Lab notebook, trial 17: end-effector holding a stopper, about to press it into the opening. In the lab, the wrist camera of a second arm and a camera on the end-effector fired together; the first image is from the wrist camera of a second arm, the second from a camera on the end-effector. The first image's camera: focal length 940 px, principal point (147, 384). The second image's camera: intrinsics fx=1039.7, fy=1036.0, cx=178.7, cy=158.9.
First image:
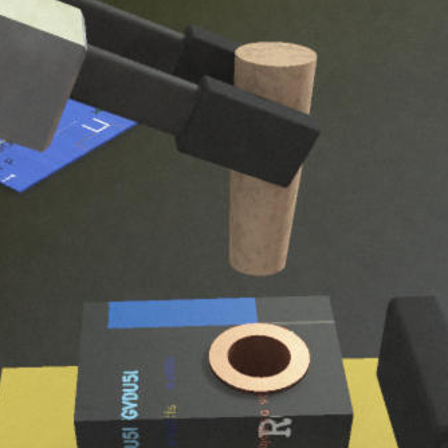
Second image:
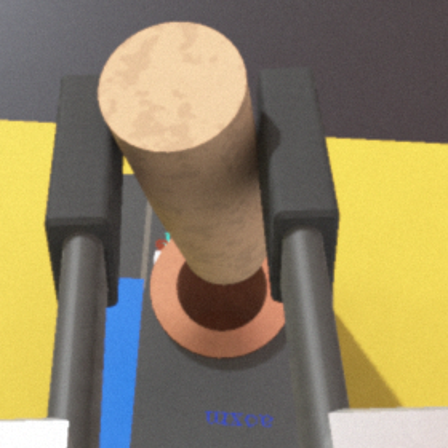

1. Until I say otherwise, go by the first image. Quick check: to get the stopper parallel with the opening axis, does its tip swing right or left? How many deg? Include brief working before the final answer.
Tip at (257, 261)
30 mm back along its center line: (269, 125)
If it were straight, that would be at (263, 135)
The difference has a component of 5.6 px right
At about 5.2 px/mm, that's 5.6 / 5.2 = 1.1 mm
Its back end leans asin(1.1 / 30) = 2° that way, so its tip points left
=> Right, 2°

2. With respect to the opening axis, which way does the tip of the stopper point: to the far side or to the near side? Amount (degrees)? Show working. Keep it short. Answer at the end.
If it were straight, the stopper would be seen about 53° from end-on
It's seen about 62° from end-on
Its back end leans 62 - 53 = 9° to the far side, so its tip points to the near side
=> Near side, 9°
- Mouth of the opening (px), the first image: (259, 355)
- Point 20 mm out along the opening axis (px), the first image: (262, 288)
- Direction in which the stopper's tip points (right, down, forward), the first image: [-0.01, 0.81, 0.59]
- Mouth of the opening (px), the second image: (221, 286)
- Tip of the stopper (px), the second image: (225, 243)
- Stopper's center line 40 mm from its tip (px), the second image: (177, 103)
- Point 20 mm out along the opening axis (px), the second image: (224, 249)
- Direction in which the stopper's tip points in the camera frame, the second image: [0.16, 0.44, 0.88]
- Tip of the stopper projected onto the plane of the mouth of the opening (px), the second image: (222, 295)
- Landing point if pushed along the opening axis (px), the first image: (252, 356)

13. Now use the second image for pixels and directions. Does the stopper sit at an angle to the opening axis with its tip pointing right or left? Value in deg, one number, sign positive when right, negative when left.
8

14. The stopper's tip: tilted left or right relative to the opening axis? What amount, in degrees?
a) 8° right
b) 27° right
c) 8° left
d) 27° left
a
